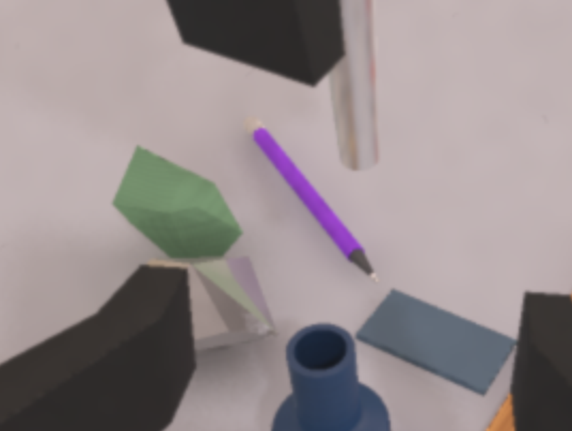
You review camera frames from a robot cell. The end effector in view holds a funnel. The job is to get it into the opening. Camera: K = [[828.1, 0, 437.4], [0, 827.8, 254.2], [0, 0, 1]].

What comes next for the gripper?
Tilt the funnel's tail end 5 degrees away from the camera, pivoting on its tip. Shift the funnel 12.7 mm left and 6.6 mm away from the camera. Then push it straight in.
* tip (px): [359, 157]
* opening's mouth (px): [320, 349]
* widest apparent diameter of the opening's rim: 54 px
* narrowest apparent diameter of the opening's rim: 41 px
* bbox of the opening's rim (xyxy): [293, 329, 347, 370]
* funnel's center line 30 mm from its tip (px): [348, 23]
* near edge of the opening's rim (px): [322, 370]
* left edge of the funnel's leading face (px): [339, 159]
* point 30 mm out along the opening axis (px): [308, 264]
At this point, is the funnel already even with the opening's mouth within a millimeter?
no
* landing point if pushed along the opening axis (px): [373, 364]
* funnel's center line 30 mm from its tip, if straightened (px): [349, 14]
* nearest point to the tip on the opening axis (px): [291, 142]
